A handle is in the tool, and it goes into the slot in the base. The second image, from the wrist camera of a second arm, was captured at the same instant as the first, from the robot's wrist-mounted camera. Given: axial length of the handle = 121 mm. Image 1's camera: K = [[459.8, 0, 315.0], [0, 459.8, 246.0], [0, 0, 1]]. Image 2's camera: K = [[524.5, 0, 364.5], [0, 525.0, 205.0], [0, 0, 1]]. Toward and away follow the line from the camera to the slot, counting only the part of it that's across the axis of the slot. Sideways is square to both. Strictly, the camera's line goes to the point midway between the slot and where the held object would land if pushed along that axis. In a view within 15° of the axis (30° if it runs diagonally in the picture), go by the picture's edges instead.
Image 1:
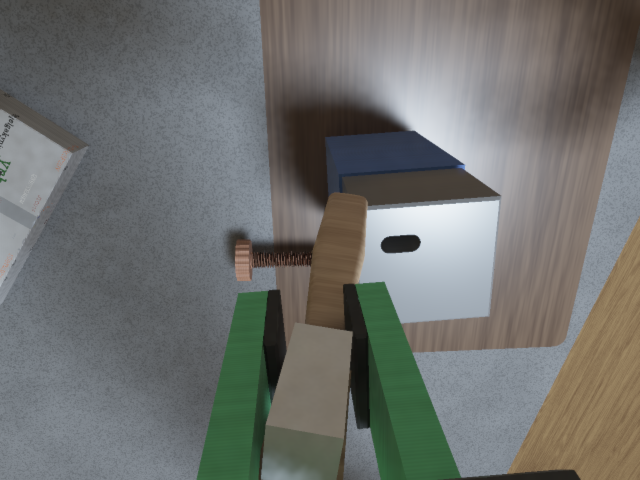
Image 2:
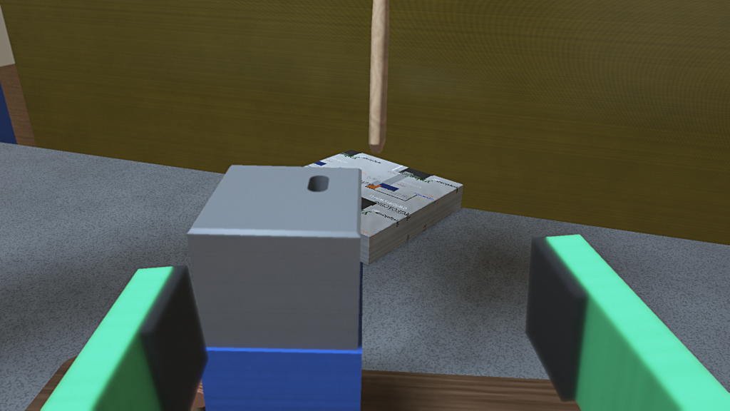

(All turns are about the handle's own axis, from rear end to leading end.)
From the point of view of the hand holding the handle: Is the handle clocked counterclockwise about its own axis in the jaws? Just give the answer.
No

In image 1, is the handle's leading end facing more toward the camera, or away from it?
Away

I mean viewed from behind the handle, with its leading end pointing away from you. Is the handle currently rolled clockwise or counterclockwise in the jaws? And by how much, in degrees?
Clockwise, 10°

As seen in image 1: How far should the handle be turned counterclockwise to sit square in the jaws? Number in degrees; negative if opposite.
10
